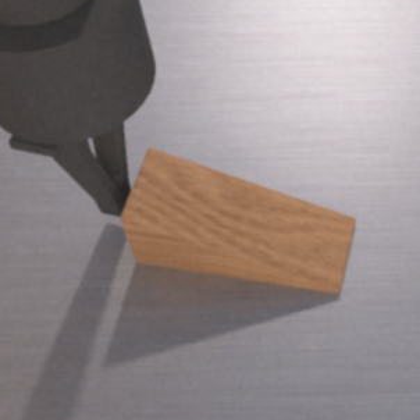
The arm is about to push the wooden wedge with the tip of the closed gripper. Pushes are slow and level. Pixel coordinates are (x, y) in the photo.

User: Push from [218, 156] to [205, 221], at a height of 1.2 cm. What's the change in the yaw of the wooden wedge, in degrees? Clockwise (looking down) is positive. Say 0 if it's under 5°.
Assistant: -8

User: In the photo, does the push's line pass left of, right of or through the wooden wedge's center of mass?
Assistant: Left of it

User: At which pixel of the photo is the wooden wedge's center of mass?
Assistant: [215, 222]

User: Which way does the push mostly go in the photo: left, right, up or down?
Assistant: down
